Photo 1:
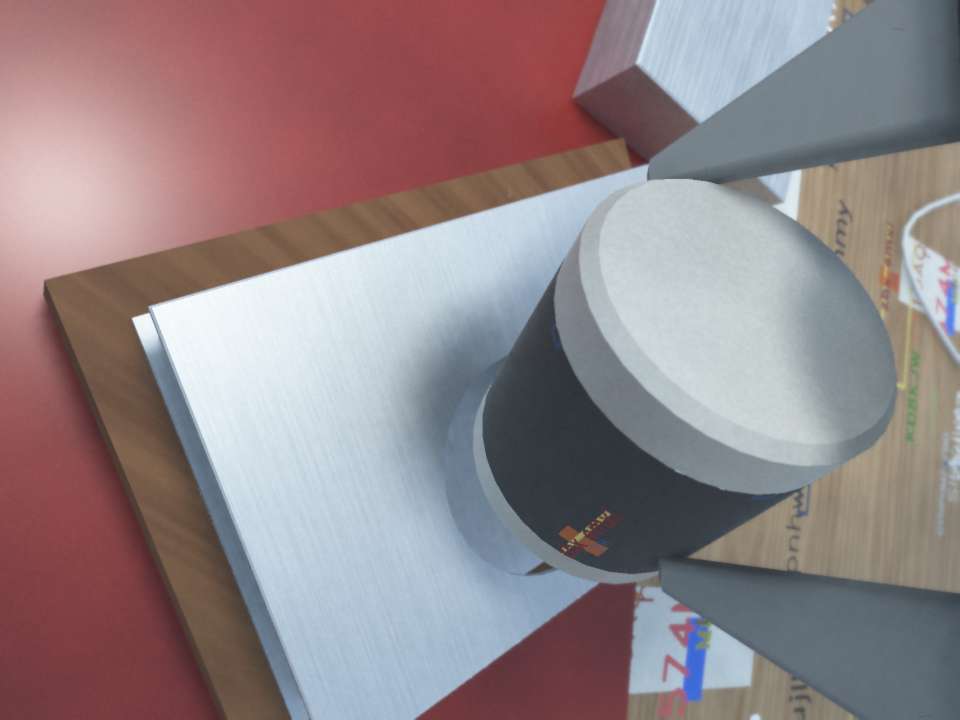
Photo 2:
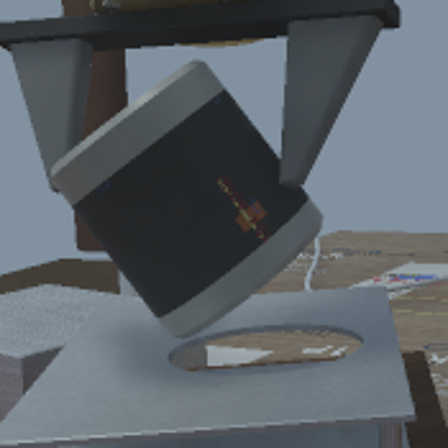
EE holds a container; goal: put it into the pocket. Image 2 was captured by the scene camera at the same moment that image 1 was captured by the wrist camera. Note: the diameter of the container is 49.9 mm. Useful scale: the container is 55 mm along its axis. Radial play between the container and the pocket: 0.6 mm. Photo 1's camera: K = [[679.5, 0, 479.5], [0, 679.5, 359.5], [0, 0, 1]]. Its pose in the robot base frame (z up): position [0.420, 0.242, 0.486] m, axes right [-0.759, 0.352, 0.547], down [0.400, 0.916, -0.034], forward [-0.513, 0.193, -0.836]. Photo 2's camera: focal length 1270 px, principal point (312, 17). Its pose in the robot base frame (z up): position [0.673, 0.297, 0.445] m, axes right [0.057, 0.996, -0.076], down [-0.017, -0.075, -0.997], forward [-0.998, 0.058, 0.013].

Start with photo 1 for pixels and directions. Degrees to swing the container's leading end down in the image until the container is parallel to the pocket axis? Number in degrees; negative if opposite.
-28

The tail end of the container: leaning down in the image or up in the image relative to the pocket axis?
up

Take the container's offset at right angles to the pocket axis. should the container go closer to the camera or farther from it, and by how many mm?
farther from the camera, 2.3 mm

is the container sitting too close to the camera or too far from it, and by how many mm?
too close to the camera, 2.3 mm

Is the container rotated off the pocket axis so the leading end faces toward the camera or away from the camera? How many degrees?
away, 19°
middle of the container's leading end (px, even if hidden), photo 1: (588, 462)
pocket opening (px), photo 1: (541, 460)
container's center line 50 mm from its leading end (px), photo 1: (730, 315)
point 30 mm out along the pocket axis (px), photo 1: (639, 475)
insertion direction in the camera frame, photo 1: [-0.55, 0.03, 0.84]
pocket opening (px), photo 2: (265, 347)
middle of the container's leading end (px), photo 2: (252, 280)
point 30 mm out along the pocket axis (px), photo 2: (257, 232)
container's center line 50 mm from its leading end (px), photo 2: (135, 128)
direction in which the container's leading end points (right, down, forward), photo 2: [0.61, 0.79, -0.01]
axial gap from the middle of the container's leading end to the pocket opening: 1.79 cm
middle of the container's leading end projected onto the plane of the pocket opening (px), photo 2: (257, 349)
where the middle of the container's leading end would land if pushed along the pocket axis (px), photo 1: (533, 454)

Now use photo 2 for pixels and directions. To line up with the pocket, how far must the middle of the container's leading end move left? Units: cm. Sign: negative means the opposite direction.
-0.23
